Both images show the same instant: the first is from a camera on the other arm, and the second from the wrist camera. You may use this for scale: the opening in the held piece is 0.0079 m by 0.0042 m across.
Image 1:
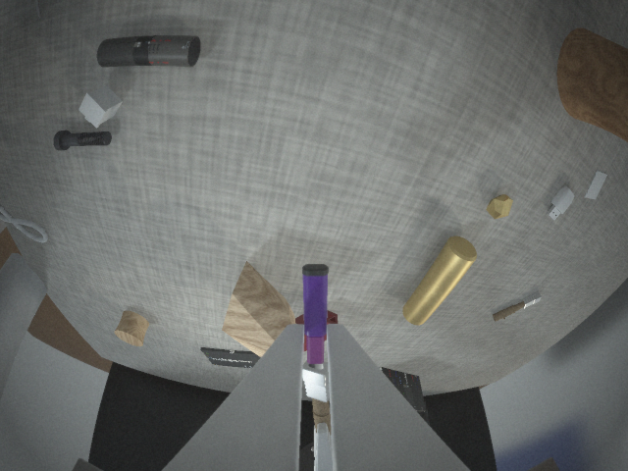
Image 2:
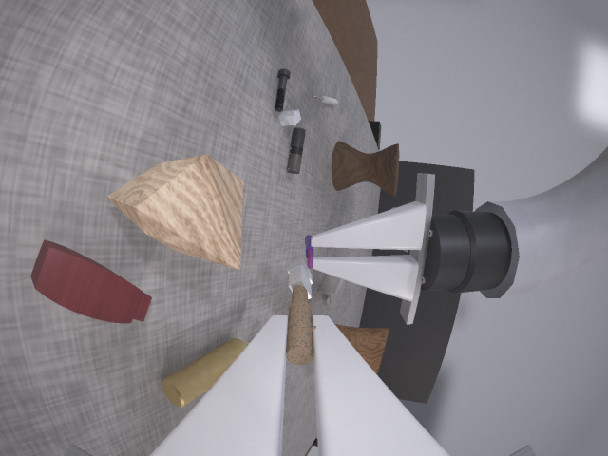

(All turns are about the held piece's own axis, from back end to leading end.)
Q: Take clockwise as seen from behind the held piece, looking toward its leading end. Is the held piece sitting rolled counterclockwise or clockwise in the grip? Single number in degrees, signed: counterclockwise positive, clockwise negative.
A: 27
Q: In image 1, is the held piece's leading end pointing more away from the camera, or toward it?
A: toward
